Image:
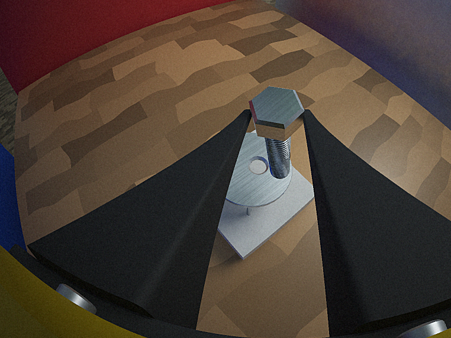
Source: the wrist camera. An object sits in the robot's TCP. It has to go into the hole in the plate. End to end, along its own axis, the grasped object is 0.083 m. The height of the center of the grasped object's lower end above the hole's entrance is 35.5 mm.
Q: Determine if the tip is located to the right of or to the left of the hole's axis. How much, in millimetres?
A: right, 19.3 mm
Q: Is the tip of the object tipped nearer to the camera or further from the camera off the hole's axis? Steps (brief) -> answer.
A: If it were straight, the object would be seen about 28° from end-on
It's seen about 23° from end-on
Its upper end leans 28 - 23 = 5° nearer to the camera, so its tip points further from the camera
=> further
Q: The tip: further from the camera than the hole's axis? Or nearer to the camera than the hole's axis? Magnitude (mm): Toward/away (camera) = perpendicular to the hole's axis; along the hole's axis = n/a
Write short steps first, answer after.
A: Tip at (279, 170), hole at (258, 165)
Gap along the axis ≈ 35.5 mm
Pushed straight in, it lands at (274, 187)
Its miss has a component of 18.3 px nearer to the camera
Scale that way ≈ 0.95 px/mm
Offset = 18.3 / 0.95 = 19.3 mm
=> nearer, 19.3 mm
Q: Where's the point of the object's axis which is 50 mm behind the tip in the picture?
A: (277, 138)
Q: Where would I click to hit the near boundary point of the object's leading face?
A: (278, 178)
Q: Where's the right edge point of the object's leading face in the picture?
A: (288, 171)
